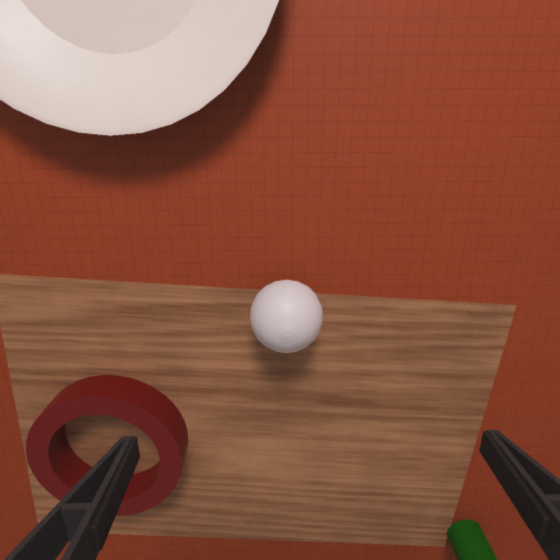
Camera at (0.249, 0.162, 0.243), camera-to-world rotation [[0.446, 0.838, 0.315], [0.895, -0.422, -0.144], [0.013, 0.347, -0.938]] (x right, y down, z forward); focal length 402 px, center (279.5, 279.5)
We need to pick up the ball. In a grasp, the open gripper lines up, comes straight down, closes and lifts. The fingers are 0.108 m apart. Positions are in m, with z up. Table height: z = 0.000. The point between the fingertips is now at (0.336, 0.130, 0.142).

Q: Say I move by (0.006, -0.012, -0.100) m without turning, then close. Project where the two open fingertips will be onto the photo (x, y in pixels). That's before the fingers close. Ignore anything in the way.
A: (183, 329) and (377, 326)

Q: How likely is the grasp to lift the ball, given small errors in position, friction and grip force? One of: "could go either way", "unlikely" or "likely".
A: unlikely

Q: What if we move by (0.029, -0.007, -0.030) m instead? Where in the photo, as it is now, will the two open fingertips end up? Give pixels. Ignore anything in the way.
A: (187, 448) and (450, 443)
